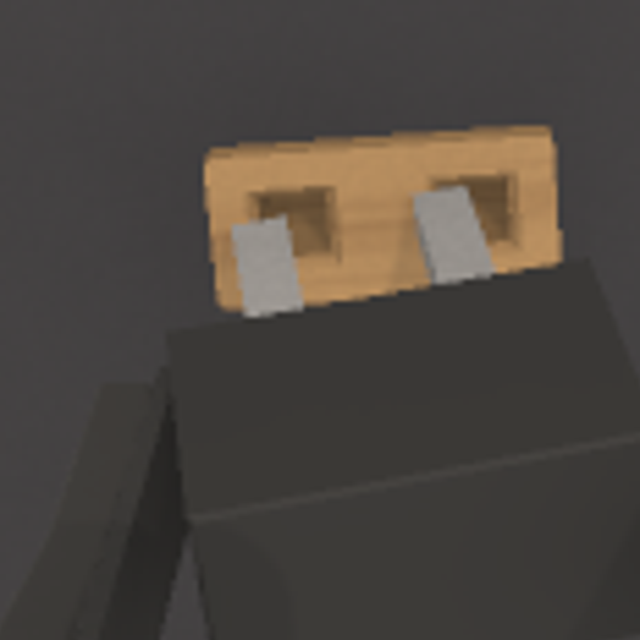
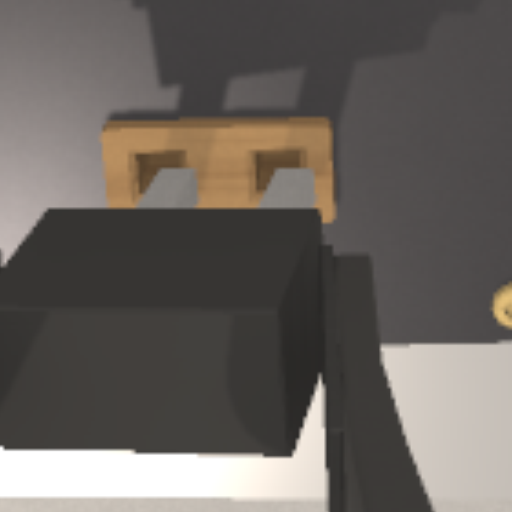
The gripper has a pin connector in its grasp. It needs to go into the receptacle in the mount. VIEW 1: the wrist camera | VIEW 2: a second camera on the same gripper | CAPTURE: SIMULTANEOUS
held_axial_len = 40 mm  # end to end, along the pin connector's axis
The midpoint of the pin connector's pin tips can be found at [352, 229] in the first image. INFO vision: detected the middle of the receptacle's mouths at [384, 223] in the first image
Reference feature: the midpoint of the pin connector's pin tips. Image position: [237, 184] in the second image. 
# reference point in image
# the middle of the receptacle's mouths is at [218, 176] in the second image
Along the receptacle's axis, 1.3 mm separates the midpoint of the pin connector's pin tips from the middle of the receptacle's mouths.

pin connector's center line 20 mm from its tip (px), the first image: [391, 384]
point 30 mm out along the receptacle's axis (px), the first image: [381, 436]
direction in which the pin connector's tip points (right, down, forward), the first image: [-0.18, -0.39, 0.90]
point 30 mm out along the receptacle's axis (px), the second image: [185, 340]
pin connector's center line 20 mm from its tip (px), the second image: [190, 272]
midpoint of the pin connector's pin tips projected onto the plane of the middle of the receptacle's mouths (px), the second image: [238, 178]
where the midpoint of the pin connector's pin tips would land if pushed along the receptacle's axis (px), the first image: [352, 221]

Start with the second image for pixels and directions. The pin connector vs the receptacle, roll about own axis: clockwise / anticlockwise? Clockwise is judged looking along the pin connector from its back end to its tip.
anticlockwise

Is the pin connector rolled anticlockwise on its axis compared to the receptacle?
yes

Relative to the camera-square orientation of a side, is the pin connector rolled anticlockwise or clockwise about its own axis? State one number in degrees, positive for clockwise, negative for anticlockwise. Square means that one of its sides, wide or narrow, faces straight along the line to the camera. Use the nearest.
-31

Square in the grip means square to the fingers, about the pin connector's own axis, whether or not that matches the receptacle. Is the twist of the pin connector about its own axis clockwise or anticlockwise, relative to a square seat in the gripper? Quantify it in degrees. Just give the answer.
anticlockwise, 4°

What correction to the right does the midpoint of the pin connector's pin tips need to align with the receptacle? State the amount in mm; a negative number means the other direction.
-2.1

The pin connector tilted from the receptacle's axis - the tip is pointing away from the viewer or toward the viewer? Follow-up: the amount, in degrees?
away, 3°

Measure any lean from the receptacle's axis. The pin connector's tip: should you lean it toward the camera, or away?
toward

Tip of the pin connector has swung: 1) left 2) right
2

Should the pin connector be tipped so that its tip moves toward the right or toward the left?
Its tip should move toward the left.
